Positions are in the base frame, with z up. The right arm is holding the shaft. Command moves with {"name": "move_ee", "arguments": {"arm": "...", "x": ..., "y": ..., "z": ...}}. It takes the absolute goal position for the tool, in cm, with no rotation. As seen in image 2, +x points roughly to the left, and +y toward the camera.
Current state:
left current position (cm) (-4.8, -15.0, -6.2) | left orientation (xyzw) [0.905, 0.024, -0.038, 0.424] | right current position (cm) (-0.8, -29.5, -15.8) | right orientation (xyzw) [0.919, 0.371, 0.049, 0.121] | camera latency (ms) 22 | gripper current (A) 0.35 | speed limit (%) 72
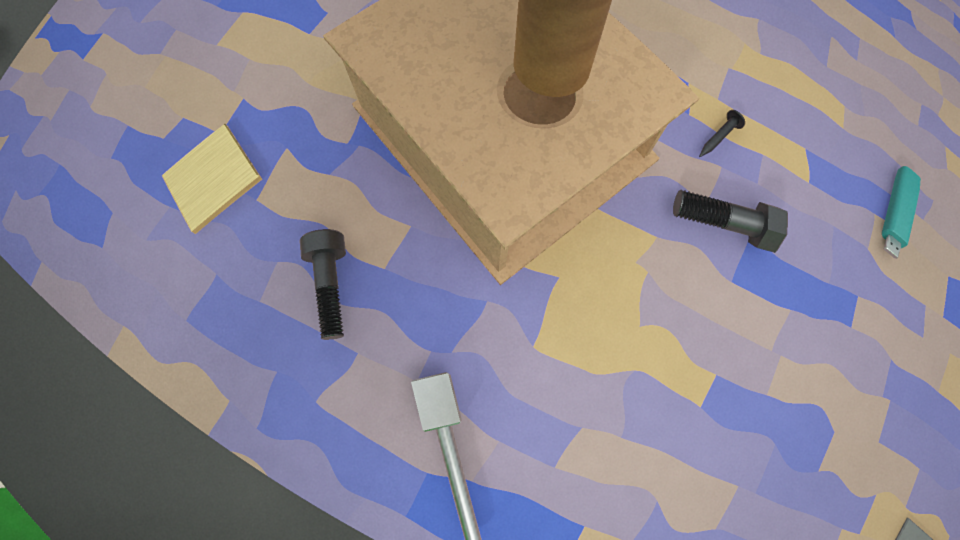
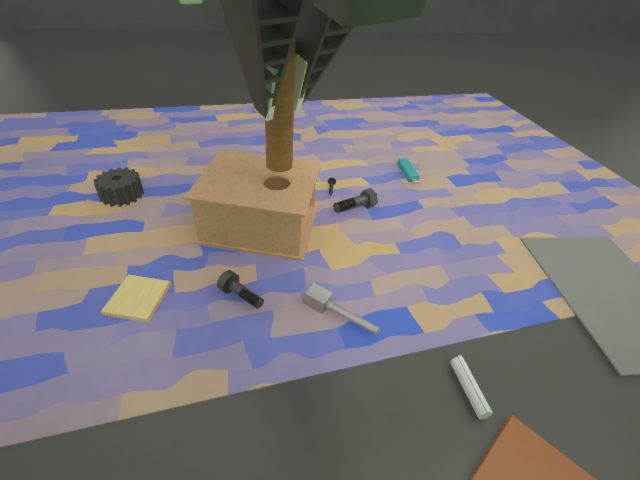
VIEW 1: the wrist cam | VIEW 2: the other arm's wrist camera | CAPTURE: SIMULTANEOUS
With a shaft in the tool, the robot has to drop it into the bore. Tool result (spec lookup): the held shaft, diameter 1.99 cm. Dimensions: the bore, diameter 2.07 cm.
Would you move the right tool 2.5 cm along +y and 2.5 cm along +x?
{"name": "move_ee", "arguments": {"arm": "right", "x": 1.7, "y": -27.0, "z": -15.8}}
